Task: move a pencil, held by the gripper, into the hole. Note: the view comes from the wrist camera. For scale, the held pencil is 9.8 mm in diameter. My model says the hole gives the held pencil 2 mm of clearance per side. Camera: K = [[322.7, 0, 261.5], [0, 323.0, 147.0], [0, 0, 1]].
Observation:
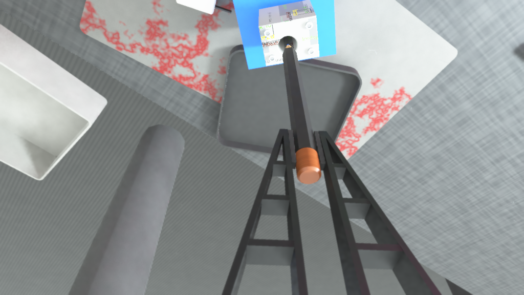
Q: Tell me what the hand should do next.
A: It's lined up and straight, so push it straight in.
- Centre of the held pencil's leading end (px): [288, 44]
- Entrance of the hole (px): [287, 45]
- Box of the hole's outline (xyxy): [278, 36, 297, 54]
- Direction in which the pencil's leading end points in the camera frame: [0.00, -0.63, 0.77]
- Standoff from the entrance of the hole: 1.7 mm
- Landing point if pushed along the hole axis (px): [287, 43]
